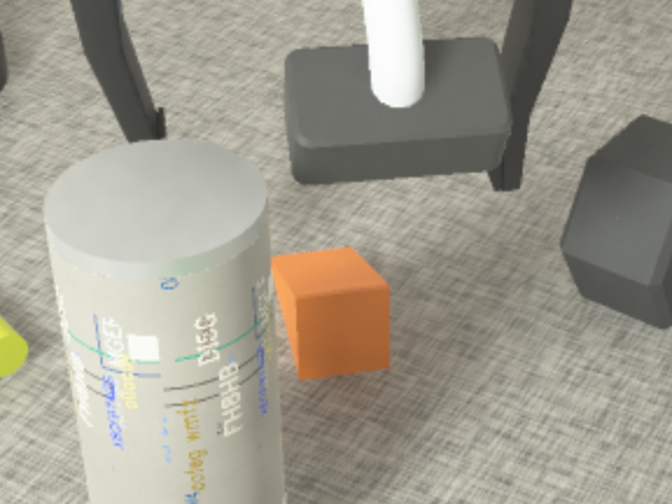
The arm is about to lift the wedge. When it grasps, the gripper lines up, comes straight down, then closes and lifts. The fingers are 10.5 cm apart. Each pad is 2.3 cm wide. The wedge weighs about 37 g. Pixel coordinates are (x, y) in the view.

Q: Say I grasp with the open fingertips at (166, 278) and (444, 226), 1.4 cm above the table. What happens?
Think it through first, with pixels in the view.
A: Way in: clear.
The fingers overlap it by 0.2 cm from their tips.
They meet a corner or a slope.
That's too steep for friction to hold.
Answer: It slips out as the fingers close.
